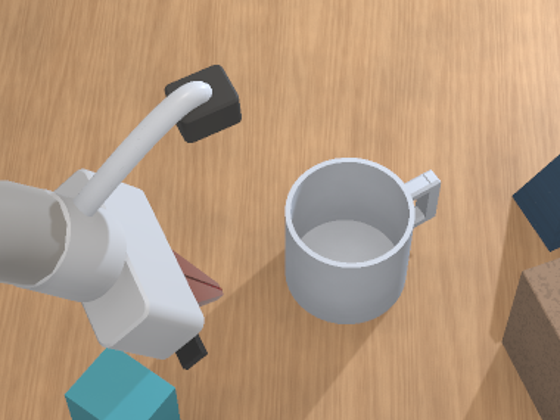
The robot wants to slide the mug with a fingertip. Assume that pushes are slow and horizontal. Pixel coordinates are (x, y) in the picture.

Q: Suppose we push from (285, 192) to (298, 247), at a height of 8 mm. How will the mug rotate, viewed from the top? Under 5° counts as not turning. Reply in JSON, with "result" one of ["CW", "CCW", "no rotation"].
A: {"result": "CCW"}
